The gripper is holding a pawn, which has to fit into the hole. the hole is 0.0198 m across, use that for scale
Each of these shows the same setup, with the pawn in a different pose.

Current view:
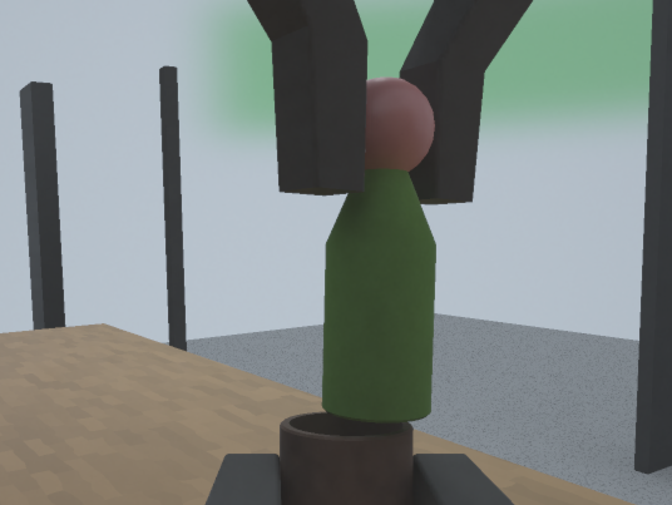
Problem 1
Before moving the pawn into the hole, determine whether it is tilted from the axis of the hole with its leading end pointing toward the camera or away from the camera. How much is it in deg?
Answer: away, 2°
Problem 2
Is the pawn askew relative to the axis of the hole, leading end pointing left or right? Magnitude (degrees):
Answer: left, 1°
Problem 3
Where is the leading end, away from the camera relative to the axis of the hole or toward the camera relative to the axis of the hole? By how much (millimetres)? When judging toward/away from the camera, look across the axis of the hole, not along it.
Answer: toward, 3.7 mm
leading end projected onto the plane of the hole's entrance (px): (375, 428)
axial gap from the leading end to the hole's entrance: 3.0 mm

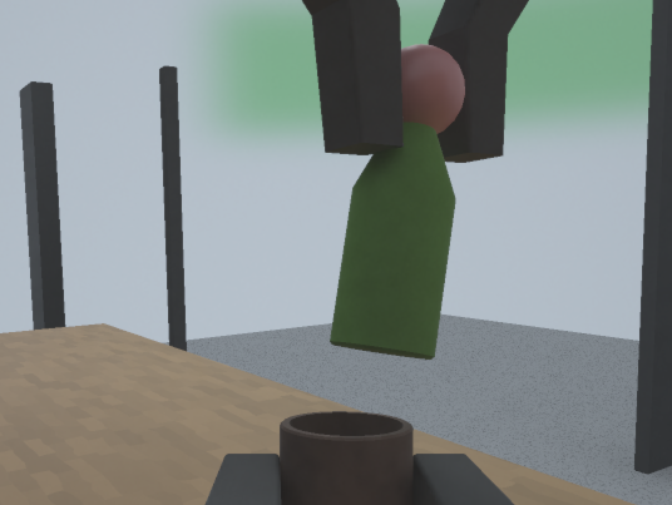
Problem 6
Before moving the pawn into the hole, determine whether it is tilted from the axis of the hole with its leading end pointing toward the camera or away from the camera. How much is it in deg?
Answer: toward, 7°
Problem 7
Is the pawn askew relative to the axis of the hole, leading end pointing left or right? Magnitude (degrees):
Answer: left, 8°
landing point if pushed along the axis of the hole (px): (380, 423)
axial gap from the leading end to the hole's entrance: 12.5 mm

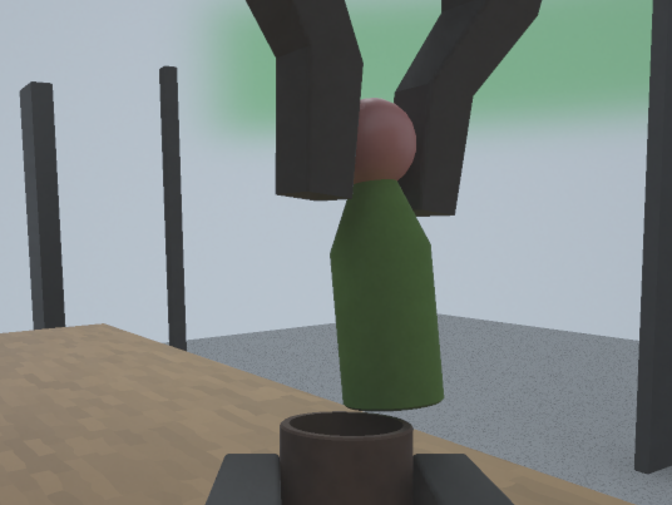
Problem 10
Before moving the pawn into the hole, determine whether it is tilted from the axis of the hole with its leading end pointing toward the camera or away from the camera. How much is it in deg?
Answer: 0°
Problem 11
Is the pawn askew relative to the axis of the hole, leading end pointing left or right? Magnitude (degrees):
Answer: right, 5°
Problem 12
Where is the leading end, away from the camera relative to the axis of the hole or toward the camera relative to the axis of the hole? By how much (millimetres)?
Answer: away, 5.8 mm
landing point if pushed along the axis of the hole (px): (393, 418)
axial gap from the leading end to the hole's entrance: 2.8 mm

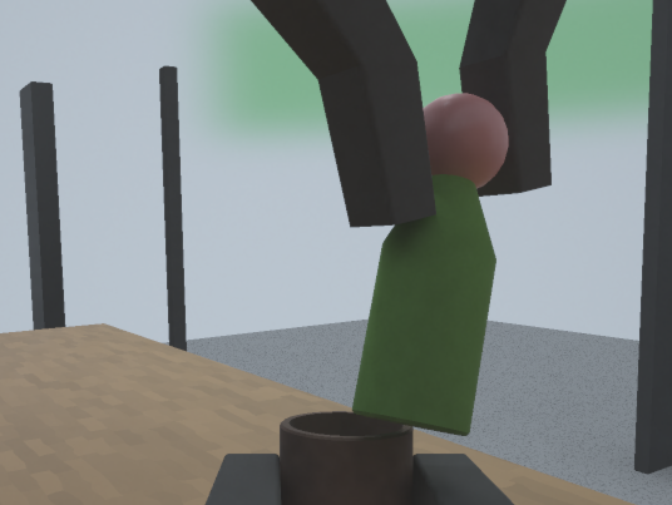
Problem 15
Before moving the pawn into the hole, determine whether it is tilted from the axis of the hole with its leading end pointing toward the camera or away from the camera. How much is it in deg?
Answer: toward, 12°
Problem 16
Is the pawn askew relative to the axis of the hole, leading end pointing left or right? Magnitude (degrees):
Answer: left, 10°
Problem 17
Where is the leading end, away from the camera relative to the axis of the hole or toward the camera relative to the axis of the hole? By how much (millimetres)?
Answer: toward, 11.6 mm
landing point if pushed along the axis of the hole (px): (408, 440)
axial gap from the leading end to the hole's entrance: 2.5 mm

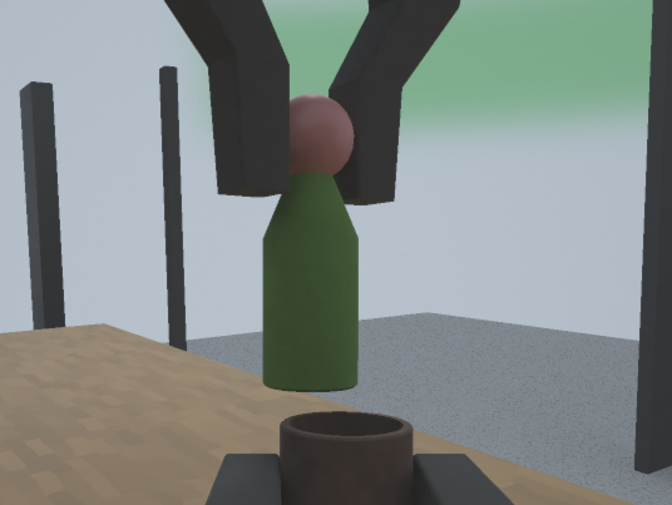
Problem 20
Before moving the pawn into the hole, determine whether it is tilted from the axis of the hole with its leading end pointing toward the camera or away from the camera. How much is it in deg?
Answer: 0°
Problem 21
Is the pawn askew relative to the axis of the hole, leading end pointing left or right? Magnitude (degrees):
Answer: 0°
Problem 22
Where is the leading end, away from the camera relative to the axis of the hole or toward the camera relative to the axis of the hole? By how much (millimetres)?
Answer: away, 10.8 mm
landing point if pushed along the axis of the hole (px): (310, 411)
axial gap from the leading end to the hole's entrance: 4.9 mm

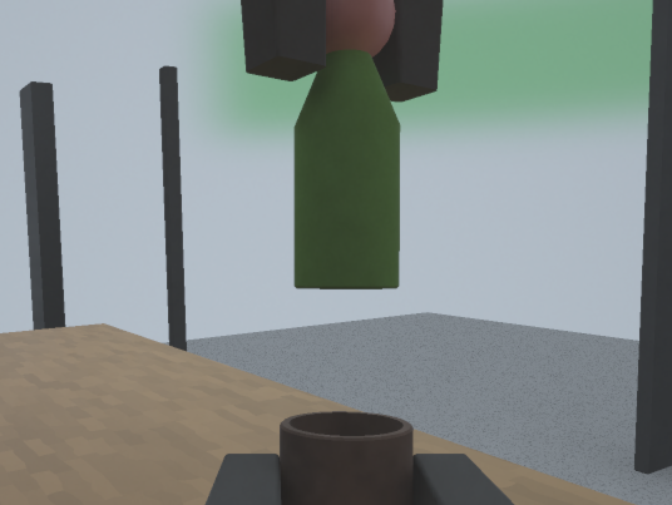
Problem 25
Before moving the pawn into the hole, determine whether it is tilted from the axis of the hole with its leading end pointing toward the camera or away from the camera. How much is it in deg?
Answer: 0°
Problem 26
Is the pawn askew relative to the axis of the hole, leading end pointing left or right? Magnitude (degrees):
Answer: 0°
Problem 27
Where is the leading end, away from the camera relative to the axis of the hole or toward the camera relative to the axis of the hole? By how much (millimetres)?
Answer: 0.0 mm
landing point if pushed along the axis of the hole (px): (345, 423)
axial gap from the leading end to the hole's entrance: 23.4 mm
